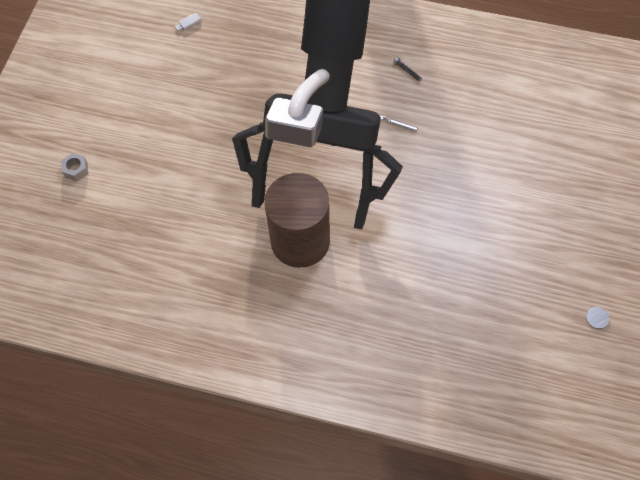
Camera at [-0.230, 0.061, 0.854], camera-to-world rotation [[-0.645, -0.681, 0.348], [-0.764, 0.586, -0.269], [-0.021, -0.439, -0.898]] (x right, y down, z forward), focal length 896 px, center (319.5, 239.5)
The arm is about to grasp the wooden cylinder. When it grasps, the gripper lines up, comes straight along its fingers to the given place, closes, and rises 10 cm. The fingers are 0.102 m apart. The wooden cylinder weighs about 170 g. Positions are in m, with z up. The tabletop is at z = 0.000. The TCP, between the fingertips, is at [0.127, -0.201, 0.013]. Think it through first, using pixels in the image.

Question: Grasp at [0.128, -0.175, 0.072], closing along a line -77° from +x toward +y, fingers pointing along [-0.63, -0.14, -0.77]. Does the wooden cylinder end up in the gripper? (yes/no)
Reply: Open fingertips: [253, 238] and [316, 165]
Their height above the table: 0.072 m
Way in: clear.
The fingers overlap it by 0.023 m from their tips.
Width at the pads: 0.060 m
Once gripped, the pads press on it about 15° from head-on.
Weight: about 170 g
Center of mass: [298, 221]
The pads can hold that.
Answer: yes
